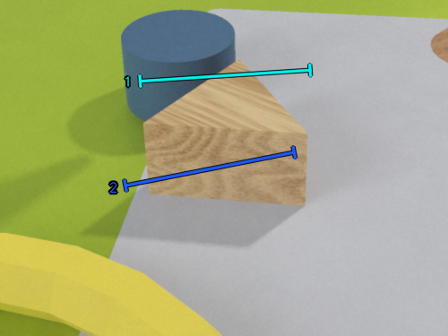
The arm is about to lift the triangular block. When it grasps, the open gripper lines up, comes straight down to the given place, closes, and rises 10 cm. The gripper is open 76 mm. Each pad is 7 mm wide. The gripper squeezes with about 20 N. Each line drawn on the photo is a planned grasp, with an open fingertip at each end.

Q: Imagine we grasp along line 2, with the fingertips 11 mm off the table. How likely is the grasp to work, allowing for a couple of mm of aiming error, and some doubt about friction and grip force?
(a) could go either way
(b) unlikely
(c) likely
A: c
